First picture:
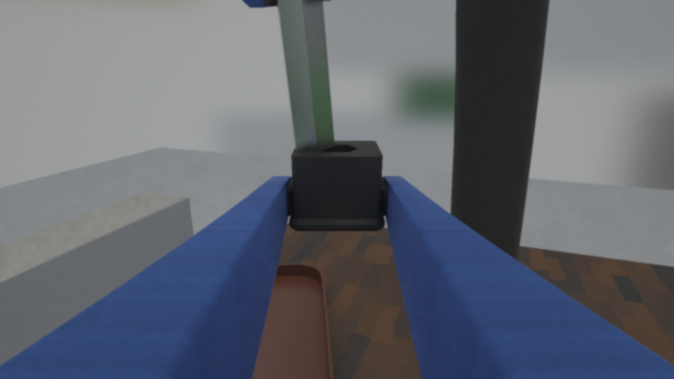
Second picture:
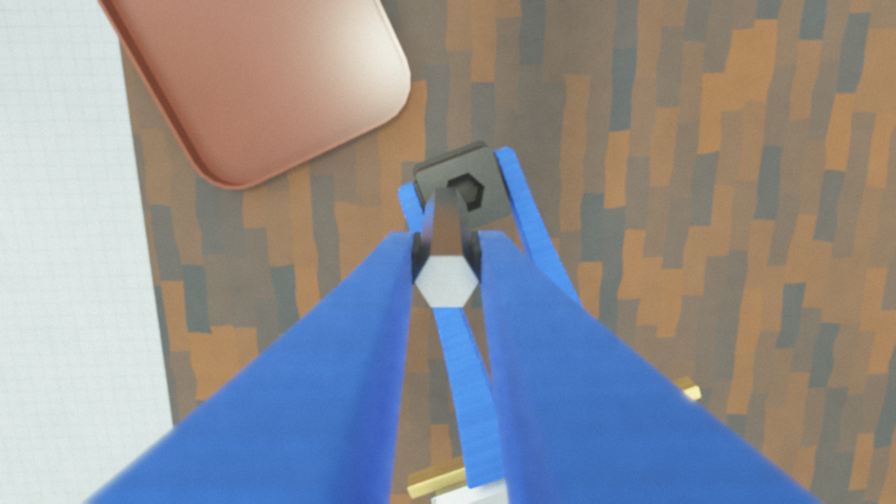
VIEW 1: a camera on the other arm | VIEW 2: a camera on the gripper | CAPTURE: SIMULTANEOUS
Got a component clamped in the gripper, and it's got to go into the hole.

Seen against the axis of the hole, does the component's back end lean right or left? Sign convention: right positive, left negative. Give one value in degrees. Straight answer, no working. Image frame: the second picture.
-2.4
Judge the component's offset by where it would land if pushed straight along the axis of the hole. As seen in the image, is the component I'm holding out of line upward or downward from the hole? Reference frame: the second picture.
downward
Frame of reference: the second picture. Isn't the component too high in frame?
No
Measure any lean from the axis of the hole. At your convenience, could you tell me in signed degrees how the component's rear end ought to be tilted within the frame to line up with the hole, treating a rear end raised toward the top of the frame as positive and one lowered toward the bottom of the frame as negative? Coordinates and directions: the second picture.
+6.5°
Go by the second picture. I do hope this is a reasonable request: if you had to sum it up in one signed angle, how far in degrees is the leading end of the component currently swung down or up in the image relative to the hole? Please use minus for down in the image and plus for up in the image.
+6.5°
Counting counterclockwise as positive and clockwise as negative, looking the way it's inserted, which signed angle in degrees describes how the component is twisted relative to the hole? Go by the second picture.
-19.6°
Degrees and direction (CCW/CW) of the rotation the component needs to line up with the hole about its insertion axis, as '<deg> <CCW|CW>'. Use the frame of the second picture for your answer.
19.6 CCW
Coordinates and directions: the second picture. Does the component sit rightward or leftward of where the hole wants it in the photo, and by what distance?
Leftward, 6.5 mm
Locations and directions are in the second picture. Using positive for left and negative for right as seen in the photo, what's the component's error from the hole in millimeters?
+6.5 mm
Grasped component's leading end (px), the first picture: (314, 145)
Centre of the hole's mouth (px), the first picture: (336, 147)
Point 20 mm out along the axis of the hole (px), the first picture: (336, 84)
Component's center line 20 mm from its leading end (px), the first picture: (307, 82)
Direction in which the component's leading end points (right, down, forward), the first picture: [0.08, 0.92, 0.39]
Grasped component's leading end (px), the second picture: (446, 204)
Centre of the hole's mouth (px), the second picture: (464, 194)
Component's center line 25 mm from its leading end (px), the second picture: (446, 225)
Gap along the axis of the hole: 1.0 mm
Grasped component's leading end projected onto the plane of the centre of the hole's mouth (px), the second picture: (445, 204)
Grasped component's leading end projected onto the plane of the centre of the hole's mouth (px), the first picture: (314, 148)
